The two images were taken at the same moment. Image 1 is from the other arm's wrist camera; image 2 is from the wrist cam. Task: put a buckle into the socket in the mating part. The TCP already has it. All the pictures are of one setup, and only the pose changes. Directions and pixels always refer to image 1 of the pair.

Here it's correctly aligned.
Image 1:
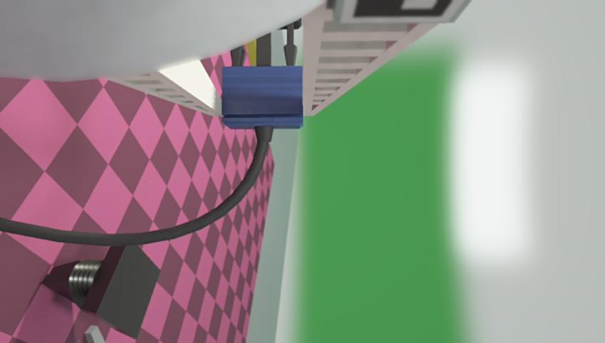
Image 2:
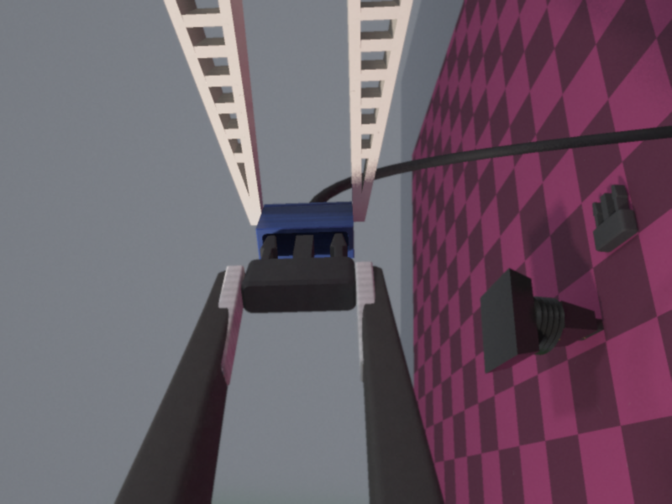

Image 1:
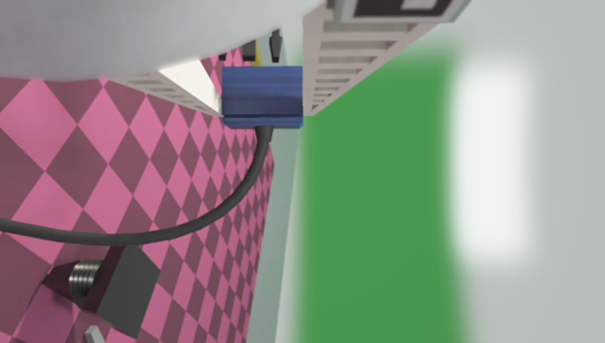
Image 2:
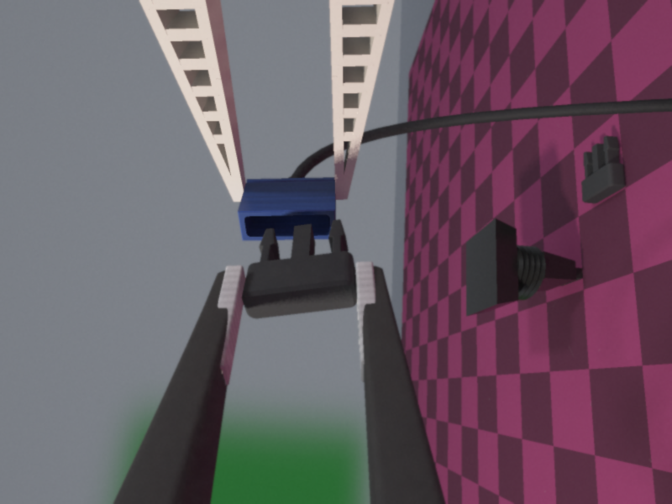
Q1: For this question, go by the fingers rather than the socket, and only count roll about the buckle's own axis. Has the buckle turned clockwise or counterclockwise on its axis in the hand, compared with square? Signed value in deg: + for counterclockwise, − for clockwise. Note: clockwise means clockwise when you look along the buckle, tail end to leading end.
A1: 7
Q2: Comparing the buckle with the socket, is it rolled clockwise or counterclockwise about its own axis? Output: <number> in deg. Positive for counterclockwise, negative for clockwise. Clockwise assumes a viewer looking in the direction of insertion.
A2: 8
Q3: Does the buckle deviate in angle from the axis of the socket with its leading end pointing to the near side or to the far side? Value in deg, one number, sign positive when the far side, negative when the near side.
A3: 0

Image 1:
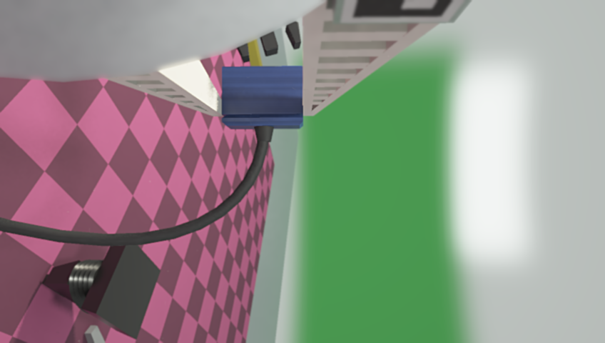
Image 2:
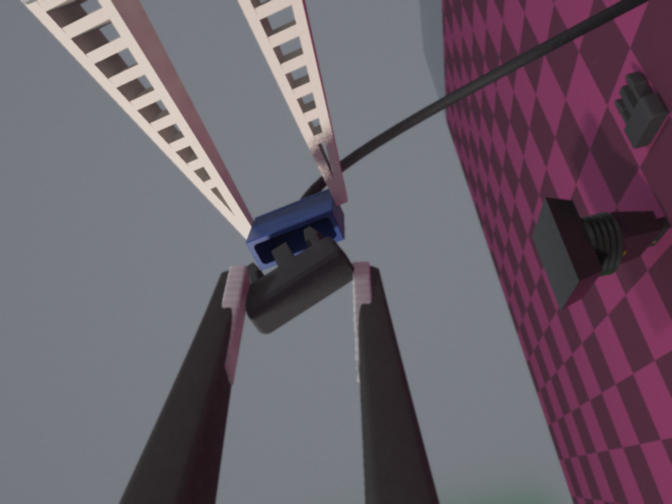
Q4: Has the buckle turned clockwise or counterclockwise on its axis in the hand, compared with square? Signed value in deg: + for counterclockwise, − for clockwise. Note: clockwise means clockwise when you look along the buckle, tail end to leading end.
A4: 28
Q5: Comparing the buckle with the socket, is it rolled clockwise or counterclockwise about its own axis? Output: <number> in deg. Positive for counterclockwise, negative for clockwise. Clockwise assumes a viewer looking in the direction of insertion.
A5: 6
